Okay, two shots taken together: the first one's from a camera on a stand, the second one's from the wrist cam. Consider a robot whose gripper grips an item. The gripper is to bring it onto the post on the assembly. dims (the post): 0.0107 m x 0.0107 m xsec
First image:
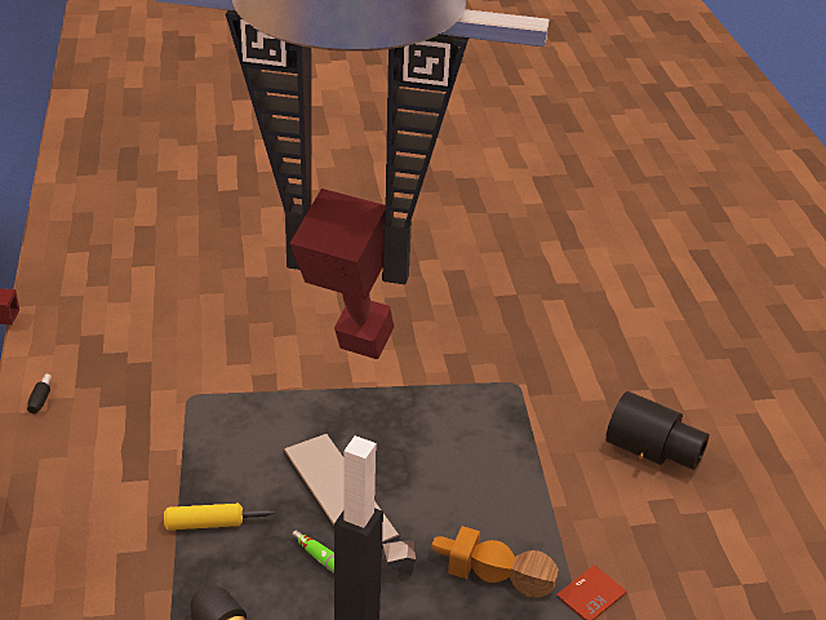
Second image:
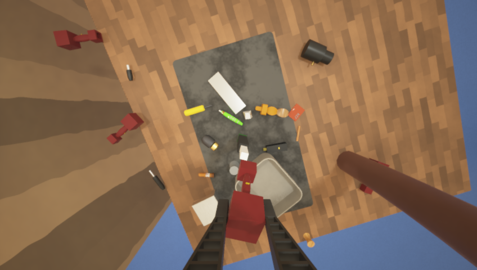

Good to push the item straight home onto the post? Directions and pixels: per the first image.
Not yet. Tilt the item's tail end 8° to the right and 18° away from the viewer, pivoting on its leading end. Shift the item 2 mm to the left and 4 mm toward the viewer. Then push it straight on.
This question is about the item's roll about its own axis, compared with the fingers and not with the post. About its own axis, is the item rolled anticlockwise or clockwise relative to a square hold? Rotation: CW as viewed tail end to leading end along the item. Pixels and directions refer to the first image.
Clockwise
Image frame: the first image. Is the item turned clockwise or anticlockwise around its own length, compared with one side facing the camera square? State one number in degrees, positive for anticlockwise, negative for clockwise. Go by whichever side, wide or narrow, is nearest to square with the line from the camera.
-36
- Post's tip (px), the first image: (360, 447)
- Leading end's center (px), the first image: (367, 336)
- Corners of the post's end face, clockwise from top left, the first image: (354, 435), (376, 443), (365, 458), (344, 450)
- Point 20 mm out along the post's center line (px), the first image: (360, 414)
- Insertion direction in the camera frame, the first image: [-0.04, 0.79, 0.62]
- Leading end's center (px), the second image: (247, 167)
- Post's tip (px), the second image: (244, 156)
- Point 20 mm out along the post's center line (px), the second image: (244, 160)
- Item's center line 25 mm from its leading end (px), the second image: (246, 182)
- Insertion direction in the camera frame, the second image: [0.00, -0.16, 0.99]
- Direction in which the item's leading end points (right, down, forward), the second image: [0.08, -0.47, 0.88]
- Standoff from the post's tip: 61 mm
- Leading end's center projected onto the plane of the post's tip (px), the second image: (245, 153)
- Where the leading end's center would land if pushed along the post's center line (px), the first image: (364, 440)
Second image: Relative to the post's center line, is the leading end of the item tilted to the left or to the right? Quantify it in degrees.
7° right
